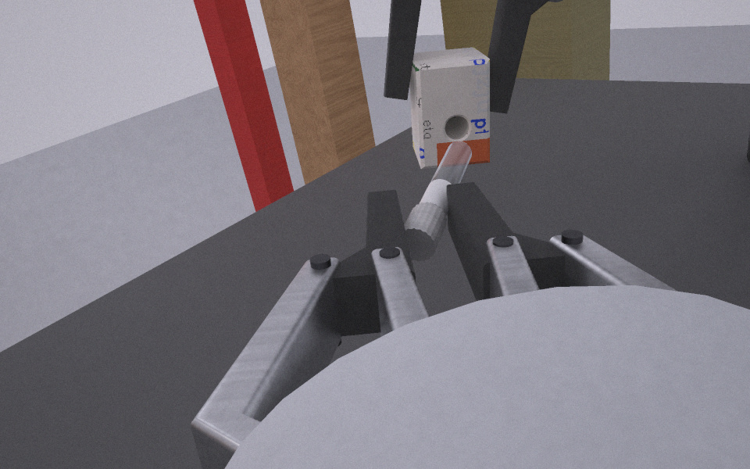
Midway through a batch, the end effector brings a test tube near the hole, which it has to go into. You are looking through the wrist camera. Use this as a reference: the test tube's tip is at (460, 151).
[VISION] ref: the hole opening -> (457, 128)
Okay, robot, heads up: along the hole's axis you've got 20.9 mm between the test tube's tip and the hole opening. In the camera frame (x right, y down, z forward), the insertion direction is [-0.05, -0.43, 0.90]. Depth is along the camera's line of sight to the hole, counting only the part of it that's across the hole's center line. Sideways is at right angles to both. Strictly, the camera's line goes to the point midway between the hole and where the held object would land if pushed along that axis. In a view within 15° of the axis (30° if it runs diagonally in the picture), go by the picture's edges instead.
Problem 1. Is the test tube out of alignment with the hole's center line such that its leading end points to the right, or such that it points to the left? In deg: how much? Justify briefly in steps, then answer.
Leading end at (460, 151)
50 mm back along its center line: (423, 229)
If it were straight, that would be at (493, 208)
The difference has a component of 71.7 px to the left
At about 3.7 px/mm, that's 71.7 / 3.7 = 19.4 mm
Its back end leans asin(19.4 / 50) = 23° that way, so its leading end points to the right
So: 23° right

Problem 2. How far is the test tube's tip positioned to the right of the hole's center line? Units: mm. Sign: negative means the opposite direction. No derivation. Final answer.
-3.4

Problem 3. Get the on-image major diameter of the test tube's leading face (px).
22

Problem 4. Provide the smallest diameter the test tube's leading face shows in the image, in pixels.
20

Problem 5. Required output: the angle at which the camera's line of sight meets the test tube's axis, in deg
28

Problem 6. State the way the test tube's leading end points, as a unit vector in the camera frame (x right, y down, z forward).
[0.32, -0.54, 0.78]

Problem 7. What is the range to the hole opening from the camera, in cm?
22.4 cm

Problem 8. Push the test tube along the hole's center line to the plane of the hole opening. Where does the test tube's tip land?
(450, 134)

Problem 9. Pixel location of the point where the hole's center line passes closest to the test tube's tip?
(467, 144)
